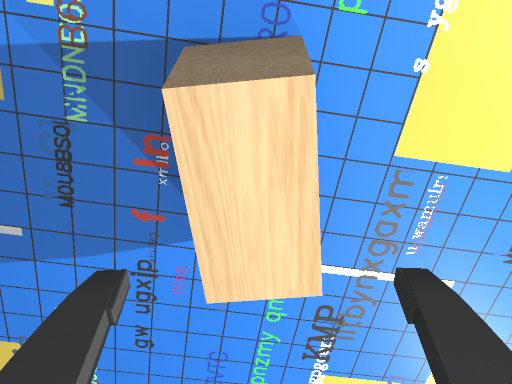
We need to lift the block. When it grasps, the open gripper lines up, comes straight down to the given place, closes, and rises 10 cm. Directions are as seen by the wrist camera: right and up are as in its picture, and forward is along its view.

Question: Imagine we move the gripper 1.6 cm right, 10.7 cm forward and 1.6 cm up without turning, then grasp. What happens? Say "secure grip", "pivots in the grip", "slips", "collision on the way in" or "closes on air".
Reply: collision on the way in
